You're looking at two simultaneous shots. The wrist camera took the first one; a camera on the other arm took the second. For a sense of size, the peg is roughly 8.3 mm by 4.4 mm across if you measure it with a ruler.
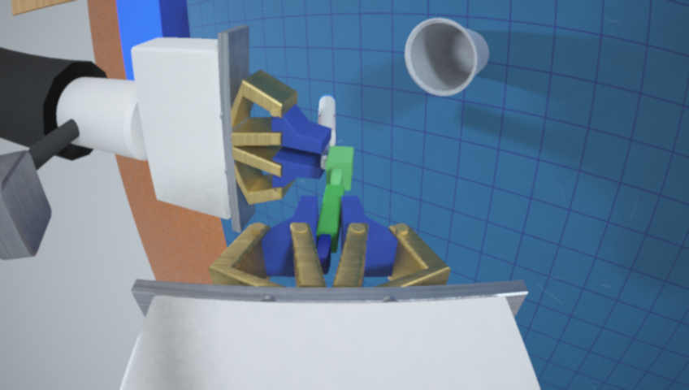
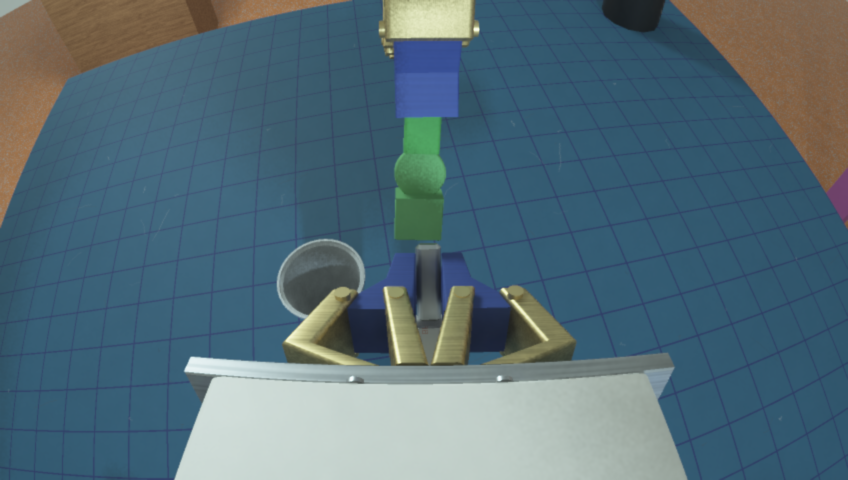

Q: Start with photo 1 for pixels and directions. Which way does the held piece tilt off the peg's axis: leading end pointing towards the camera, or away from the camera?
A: towards
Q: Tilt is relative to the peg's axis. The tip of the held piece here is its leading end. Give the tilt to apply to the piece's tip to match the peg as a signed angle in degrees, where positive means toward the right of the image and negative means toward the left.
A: -7°
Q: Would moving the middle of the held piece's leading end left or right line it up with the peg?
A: left
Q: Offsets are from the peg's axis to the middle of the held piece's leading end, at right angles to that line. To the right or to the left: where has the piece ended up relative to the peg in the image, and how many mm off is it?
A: To the right, 8.0 mm
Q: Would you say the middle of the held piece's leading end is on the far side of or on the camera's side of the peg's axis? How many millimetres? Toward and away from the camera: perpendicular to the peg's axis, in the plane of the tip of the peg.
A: camera's side, 3.1 mm
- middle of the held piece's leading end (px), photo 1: [341, 159]
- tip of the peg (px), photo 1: [325, 163]
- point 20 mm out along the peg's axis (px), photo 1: [324, 186]
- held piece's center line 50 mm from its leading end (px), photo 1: [328, 229]
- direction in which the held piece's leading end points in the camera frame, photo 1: [0.09, -0.61, 0.78]
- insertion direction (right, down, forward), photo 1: [-0.03, -0.57, 0.82]
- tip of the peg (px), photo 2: [428, 243]
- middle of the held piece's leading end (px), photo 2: [417, 233]
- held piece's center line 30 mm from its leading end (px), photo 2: [421, 146]
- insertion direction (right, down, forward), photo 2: [0.02, 0.95, 0.30]
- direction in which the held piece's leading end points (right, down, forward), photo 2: [-0.05, 0.91, 0.41]
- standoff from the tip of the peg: 1.2 mm
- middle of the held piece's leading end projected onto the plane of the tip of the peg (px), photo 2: [417, 237]
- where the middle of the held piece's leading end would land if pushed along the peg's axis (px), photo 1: [341, 158]
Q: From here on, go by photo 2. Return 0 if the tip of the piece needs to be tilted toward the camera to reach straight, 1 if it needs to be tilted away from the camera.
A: 0
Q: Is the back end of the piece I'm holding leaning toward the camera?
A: Yes.
